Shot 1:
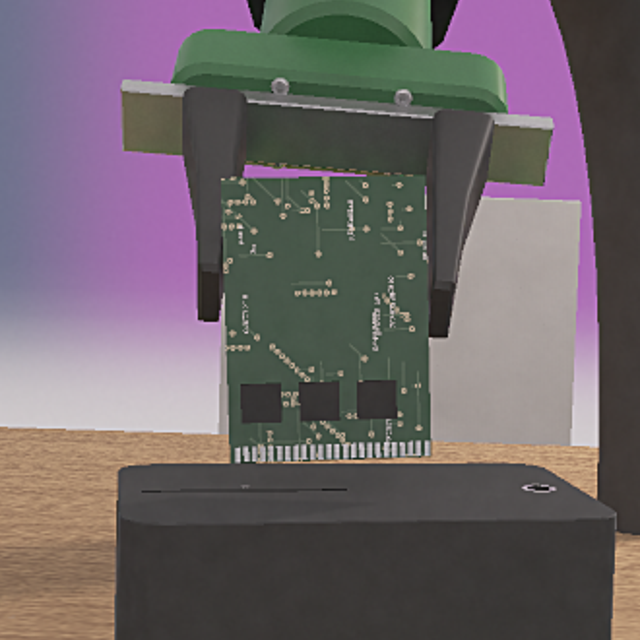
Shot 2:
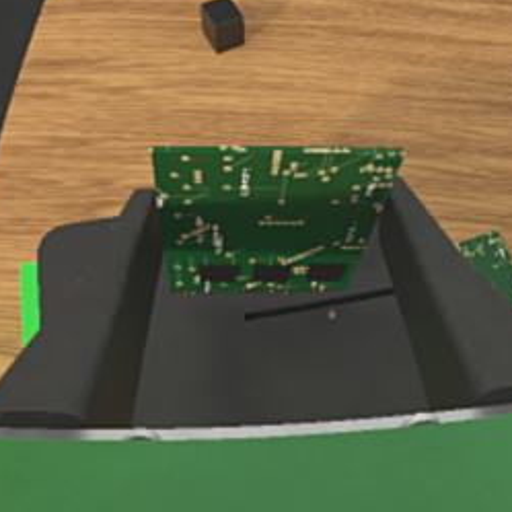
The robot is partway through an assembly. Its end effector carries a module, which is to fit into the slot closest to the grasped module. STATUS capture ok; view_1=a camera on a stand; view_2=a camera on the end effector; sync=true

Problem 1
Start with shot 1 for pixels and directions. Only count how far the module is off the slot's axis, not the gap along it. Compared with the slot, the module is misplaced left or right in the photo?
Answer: Right

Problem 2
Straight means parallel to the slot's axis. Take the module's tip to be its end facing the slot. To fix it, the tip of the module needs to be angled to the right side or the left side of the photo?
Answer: It needs to be angled to the left side.

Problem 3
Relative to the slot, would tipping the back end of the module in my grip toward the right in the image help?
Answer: Yes

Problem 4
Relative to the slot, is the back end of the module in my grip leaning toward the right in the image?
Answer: No
